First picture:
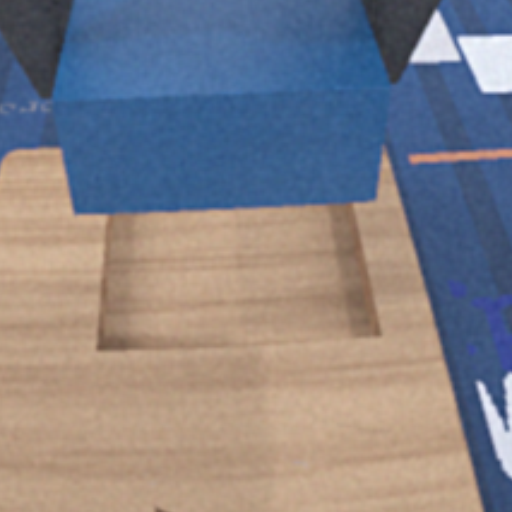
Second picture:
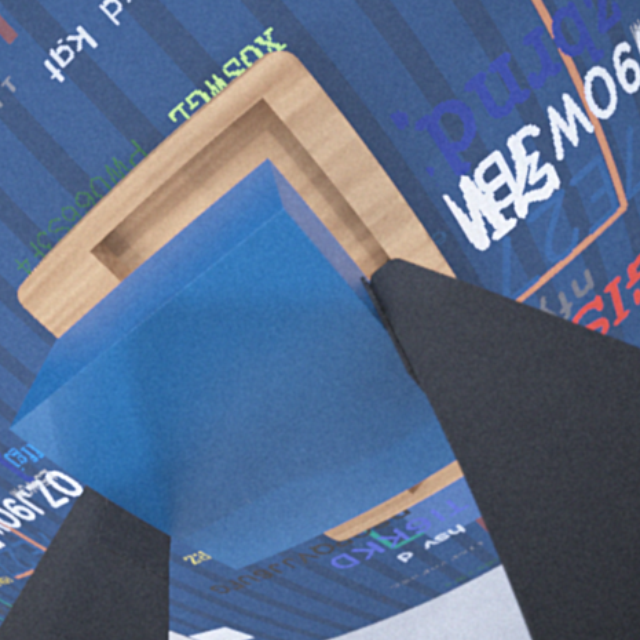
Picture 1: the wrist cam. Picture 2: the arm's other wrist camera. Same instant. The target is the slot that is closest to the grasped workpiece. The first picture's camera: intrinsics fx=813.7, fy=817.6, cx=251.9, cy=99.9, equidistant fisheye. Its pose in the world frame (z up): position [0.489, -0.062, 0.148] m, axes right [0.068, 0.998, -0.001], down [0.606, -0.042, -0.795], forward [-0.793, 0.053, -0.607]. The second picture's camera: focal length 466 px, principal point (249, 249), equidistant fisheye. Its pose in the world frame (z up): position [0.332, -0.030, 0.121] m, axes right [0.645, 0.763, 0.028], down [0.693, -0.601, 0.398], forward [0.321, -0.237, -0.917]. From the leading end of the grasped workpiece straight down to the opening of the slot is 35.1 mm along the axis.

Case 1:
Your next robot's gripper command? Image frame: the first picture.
It's lined up and straight, so push it straight in.
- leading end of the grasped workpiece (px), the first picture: (219, 115)
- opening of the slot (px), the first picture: (232, 241)
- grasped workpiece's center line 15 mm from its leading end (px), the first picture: (217, 47)
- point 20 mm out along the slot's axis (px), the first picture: (230, 172)
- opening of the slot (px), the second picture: (247, 261)
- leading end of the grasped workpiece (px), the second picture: (248, 355)
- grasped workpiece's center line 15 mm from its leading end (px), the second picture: (250, 413)
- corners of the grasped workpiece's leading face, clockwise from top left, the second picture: (56, 339), (268, 157), (430, 359), (235, 478)
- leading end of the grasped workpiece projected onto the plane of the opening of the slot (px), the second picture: (244, 268)
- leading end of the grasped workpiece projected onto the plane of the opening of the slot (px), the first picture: (224, 244)
